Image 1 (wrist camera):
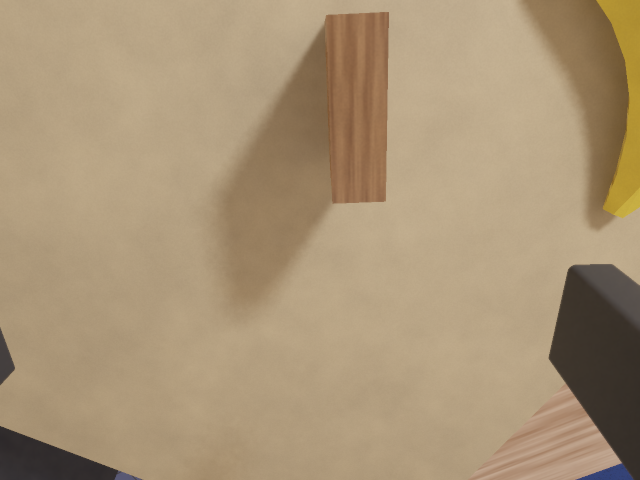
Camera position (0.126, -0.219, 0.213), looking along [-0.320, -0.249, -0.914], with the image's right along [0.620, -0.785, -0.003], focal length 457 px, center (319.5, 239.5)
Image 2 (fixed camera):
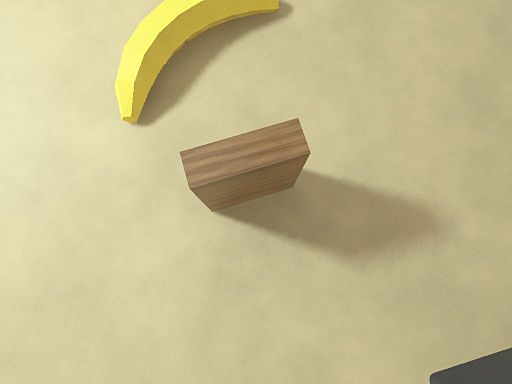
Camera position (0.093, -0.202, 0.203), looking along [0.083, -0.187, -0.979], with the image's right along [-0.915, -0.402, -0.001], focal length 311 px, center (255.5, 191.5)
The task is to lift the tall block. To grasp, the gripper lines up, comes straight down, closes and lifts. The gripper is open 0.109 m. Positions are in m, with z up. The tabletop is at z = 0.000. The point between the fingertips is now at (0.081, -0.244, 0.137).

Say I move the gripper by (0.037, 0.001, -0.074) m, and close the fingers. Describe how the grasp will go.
It's held firmly, and lifts cleanly.
